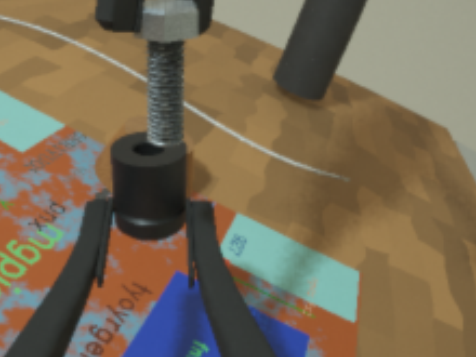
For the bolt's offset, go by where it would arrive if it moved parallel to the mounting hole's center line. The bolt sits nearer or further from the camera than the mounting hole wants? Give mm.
Nearer, 32.6 mm.

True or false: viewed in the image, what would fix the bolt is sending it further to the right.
False
